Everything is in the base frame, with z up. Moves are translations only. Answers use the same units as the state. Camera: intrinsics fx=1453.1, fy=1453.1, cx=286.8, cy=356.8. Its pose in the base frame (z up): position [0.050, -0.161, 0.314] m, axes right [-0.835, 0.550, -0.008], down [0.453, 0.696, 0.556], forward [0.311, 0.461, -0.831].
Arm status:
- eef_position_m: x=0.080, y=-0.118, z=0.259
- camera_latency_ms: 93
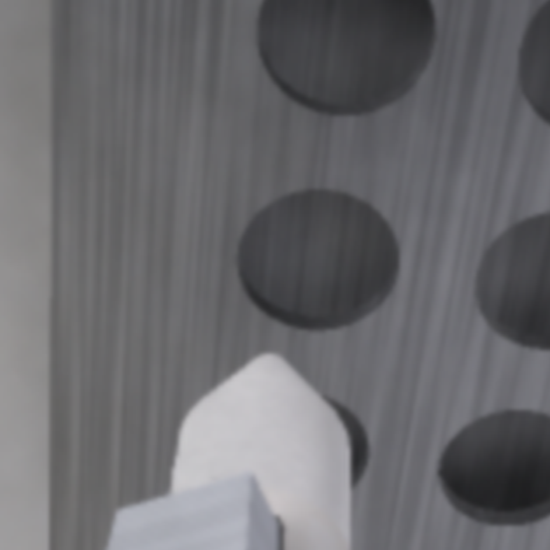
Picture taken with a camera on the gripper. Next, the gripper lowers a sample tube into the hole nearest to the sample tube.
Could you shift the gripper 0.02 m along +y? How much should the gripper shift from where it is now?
x=0.000, y=0.020, z=0.000
